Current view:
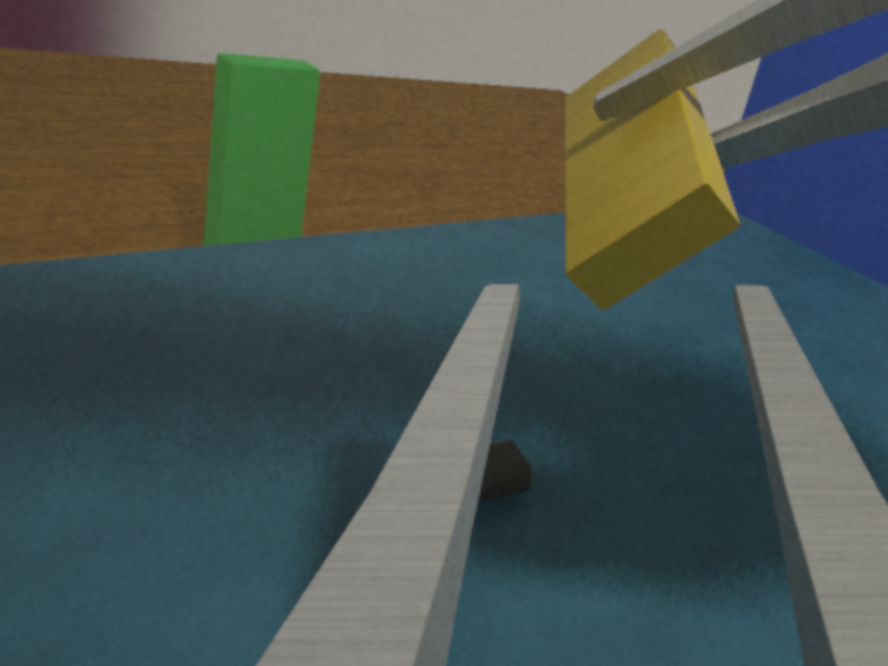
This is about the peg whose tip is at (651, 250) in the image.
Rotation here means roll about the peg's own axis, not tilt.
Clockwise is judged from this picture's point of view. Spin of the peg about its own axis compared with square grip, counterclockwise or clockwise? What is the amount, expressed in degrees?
12.3 deg counterclockwise

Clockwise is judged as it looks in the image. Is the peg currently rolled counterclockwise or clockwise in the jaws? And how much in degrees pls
12.3 deg counterclockwise

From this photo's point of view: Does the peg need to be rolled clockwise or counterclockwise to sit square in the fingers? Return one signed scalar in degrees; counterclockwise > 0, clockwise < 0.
-12.3
